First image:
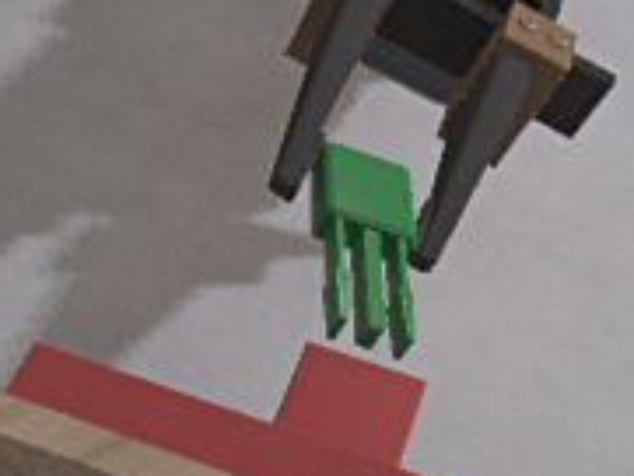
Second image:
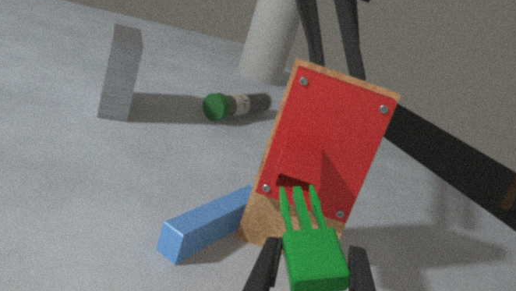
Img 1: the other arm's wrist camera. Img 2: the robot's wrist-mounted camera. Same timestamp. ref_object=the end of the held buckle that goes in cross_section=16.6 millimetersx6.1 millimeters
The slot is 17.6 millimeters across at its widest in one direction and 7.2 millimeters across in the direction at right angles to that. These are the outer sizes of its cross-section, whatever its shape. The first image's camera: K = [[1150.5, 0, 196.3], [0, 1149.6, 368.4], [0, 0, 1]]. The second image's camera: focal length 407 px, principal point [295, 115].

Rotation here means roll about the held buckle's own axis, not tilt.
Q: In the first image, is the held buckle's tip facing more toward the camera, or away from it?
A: Toward

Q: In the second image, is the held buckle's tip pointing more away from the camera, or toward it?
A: Away
